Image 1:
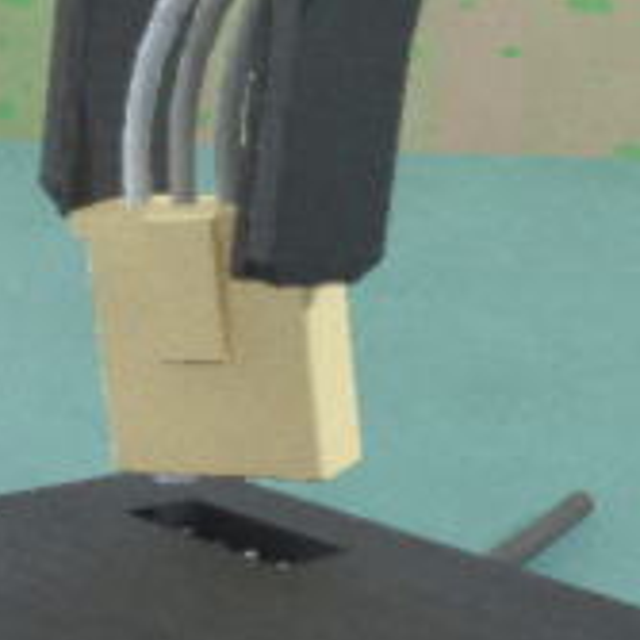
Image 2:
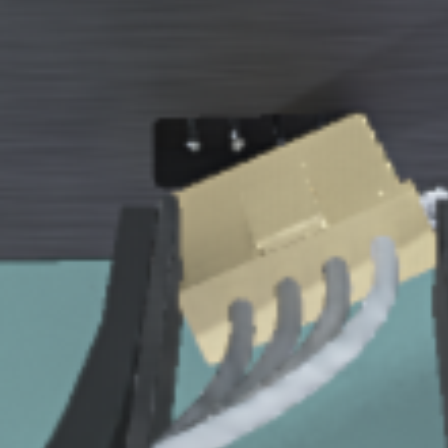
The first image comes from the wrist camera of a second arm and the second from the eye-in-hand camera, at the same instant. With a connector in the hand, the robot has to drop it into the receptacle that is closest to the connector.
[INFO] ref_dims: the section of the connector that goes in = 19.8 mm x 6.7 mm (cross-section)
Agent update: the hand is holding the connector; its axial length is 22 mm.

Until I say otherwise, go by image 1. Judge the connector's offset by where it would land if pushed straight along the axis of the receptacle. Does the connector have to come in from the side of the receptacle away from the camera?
Yes

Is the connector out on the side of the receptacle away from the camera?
Yes

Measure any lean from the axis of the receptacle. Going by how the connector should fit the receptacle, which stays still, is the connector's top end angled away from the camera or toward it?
The top end is angled 2 degrees toward the camera.

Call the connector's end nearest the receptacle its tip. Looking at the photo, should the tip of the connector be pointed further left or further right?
It should be pointed further left.

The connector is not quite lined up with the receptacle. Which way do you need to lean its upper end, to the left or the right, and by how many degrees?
To the right, 6°

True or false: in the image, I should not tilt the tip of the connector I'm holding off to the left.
False
